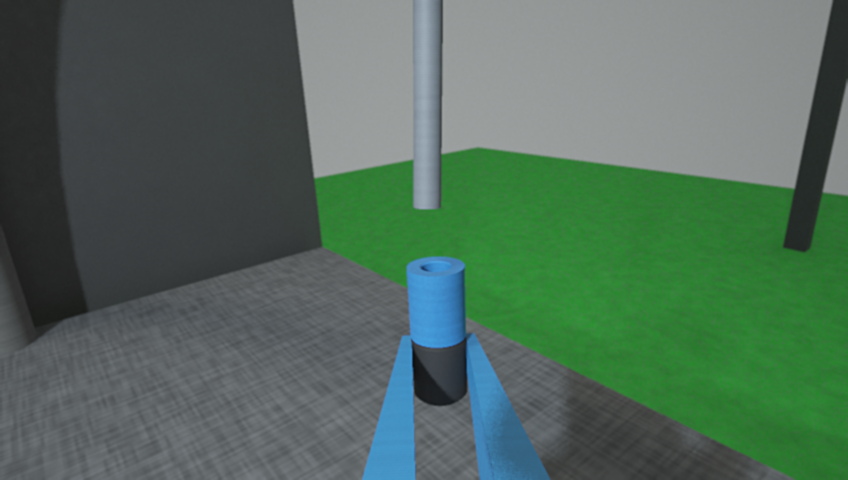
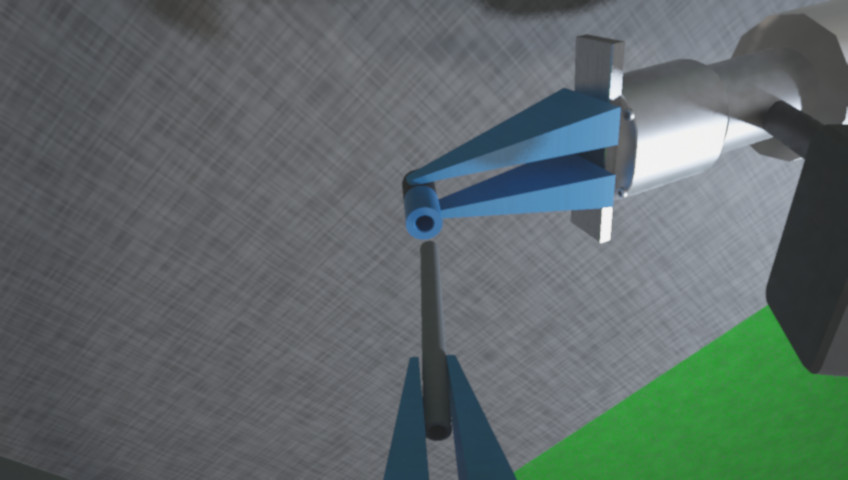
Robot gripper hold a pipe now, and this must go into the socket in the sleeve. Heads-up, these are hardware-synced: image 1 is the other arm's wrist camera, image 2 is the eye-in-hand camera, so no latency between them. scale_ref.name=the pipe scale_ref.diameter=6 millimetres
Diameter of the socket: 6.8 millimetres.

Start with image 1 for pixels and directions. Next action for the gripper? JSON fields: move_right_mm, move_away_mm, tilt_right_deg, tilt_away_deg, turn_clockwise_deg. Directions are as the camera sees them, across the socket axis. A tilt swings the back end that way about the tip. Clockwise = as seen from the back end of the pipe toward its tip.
{"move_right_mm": 1.3, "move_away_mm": 0.4, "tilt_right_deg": -3, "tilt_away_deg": -4, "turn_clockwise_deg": 0}
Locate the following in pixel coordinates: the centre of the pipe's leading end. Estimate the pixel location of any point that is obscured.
[427, 206]
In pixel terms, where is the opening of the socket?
[435, 266]
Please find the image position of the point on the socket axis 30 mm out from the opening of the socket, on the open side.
[430, 132]
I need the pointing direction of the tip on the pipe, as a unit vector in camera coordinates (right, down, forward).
[0.00, 0.97, 0.23]
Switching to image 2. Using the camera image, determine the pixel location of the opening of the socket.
[424, 223]
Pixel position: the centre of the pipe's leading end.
[429, 248]
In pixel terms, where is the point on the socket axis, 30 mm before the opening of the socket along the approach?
[432, 274]
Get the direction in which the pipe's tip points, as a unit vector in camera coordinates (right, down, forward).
[-0.01, -0.50, 0.86]
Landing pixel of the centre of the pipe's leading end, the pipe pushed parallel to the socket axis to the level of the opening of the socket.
[425, 226]
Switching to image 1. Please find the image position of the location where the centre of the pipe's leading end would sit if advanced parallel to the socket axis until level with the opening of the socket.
[430, 267]
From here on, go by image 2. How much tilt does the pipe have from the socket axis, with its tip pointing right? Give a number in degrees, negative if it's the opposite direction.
3
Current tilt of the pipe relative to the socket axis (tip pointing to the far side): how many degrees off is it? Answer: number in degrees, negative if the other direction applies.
3
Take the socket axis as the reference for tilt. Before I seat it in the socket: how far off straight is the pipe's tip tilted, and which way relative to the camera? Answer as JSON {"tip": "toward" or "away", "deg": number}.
{"tip": "away", "deg": 3}
